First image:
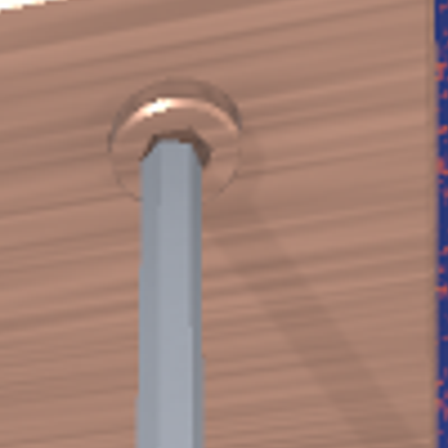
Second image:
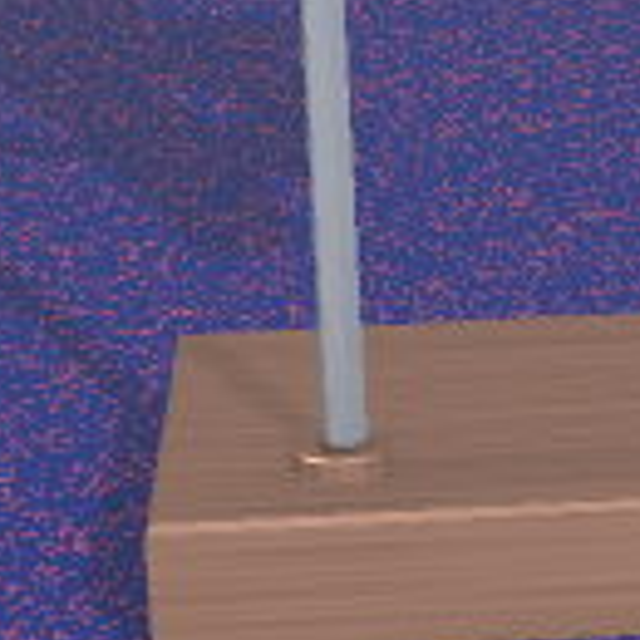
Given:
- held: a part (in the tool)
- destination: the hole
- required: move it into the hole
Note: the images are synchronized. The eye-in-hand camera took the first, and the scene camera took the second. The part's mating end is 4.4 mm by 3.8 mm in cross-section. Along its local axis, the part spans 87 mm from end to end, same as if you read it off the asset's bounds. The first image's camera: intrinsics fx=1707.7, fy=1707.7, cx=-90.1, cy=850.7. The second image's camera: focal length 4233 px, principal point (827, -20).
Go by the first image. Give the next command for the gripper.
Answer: Twist the part 16.9° counterclockwise, as seen from its rear end. Then push it straight in.
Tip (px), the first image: (171, 161)
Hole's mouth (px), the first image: (176, 159)
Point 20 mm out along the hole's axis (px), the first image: (175, 357)
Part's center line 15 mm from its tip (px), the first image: (170, 307)
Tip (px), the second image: (345, 441)
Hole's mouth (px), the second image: (342, 443)
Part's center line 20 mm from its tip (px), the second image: (335, 246)
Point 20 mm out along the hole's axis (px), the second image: (331, 248)
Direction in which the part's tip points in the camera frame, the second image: [0.02, 0.97, 0.25]
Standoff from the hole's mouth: 0.2 mm
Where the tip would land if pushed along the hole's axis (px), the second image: (345, 442)
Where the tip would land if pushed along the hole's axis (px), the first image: (171, 160)
